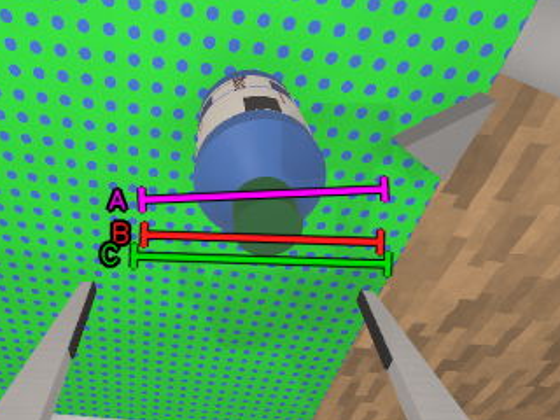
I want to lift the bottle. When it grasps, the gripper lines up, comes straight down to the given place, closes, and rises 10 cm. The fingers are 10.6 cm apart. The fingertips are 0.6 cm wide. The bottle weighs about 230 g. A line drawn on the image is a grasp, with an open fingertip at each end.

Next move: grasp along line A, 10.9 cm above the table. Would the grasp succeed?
Yes
